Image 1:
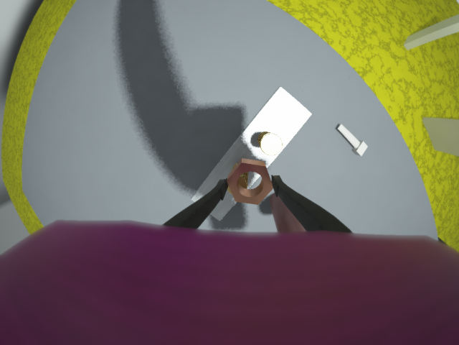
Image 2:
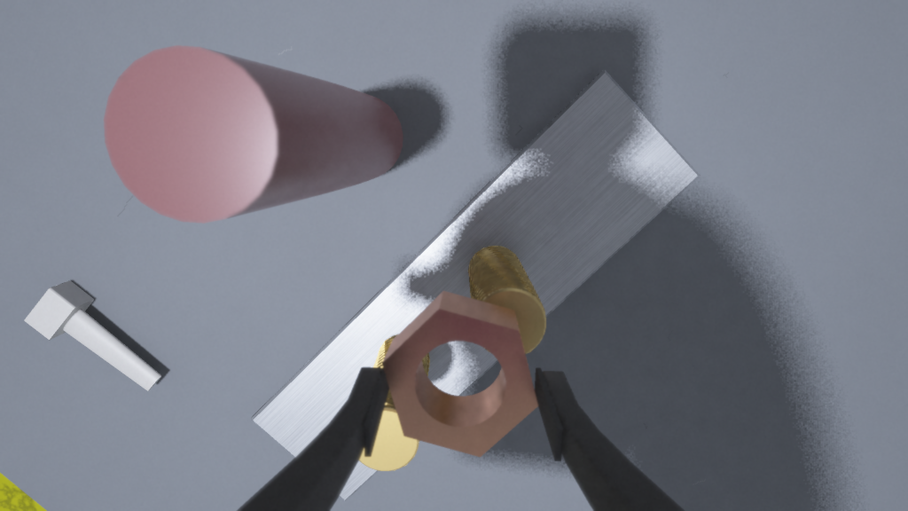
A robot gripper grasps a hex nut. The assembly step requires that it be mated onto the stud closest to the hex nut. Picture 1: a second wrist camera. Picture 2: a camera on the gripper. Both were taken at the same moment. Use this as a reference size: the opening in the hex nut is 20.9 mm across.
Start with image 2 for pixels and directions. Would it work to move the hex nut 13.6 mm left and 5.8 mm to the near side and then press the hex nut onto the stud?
No. That move goes the wrong way. Shift the hex nut 13.6 mm right and 5.8 mm to the near side. Then push it straight on.
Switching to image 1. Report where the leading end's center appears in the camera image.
(249,177)
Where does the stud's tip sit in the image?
(236,186)
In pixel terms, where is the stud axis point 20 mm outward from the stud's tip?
(234,194)
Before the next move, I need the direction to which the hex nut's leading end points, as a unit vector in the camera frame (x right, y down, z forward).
[0.08, -0.27, 0.96]
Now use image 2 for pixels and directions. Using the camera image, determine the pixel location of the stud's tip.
(510,324)
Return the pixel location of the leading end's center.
(462,358)
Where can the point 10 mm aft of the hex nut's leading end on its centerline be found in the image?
(461,372)
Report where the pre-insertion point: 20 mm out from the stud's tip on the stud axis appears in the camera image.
(518,352)
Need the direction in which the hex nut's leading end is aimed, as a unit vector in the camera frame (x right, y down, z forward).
[0.05, -0.18, 0.98]
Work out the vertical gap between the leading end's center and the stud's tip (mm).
4.3
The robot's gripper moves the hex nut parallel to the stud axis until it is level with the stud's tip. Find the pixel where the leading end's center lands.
(462,351)
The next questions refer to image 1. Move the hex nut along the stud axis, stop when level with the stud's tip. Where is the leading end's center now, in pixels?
(249,176)
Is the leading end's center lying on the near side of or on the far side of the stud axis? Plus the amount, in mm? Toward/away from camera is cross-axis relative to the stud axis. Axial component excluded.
10.6 mm to the near side
